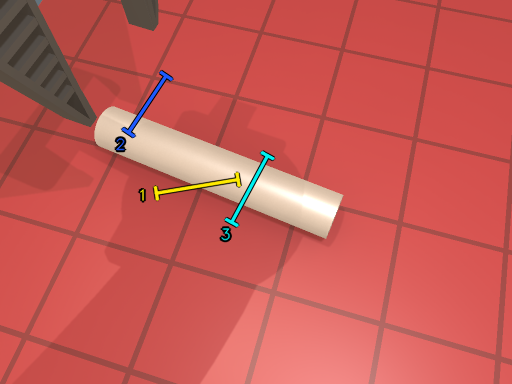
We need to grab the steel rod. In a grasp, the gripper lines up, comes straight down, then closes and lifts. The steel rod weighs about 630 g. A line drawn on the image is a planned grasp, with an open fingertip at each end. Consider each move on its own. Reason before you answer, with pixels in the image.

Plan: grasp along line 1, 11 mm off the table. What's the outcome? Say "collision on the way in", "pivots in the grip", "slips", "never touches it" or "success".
Open fingertips: (156, 193) and (238, 179)
Way in: a finger hits the steel rod at (237, 168).
Answer: collision on the way in

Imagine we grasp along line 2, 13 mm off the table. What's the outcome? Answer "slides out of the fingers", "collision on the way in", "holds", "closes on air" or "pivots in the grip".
Open fingertips: (128, 132) and (166, 75)
Way in: a finger hits the steel rod at (129, 125).
Answer: collision on the way in
